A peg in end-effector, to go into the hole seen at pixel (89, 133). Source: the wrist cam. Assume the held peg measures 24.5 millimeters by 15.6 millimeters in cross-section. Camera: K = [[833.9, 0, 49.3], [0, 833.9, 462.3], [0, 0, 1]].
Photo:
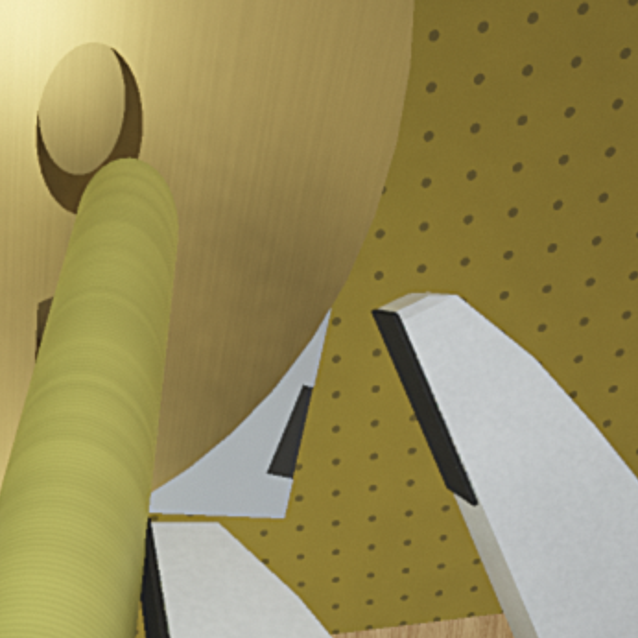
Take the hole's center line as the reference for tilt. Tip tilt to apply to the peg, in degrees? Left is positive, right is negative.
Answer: +9°
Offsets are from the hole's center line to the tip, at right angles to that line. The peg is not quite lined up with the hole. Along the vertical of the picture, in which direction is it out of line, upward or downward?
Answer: Downward
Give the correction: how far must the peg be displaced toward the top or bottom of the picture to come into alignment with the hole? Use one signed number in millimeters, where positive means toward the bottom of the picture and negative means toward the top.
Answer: -12.6 mm
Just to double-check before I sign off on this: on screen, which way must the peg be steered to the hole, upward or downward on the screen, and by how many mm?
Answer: Upward, 12.6 mm
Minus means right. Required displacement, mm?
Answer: 5.7 mm
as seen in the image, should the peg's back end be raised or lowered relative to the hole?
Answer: it should be raised.
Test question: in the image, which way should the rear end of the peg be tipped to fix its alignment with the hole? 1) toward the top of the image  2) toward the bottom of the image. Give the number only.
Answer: 1
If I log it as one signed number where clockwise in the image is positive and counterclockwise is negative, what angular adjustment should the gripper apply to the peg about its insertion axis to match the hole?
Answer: 3°
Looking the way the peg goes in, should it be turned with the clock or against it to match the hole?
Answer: With it
